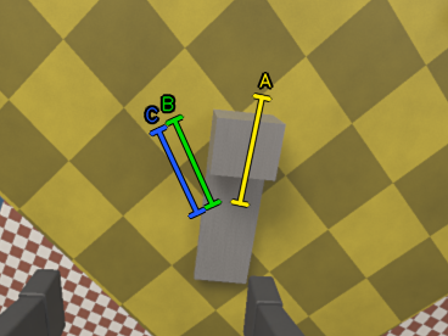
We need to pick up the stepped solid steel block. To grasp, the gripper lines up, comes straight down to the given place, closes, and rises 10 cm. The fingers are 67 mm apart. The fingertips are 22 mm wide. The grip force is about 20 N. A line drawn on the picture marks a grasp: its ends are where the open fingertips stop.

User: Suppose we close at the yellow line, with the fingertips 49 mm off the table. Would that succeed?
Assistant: No.
